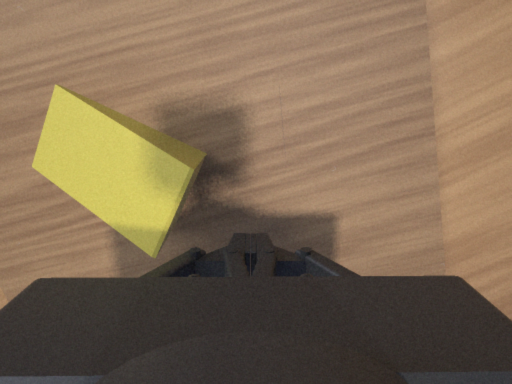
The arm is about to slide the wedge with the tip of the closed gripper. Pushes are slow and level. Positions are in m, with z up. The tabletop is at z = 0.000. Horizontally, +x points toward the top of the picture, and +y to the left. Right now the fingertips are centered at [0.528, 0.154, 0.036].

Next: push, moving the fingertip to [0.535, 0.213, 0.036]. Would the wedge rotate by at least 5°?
Yes.

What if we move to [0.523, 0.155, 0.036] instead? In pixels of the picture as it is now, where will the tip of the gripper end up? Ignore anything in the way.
[247, 252]
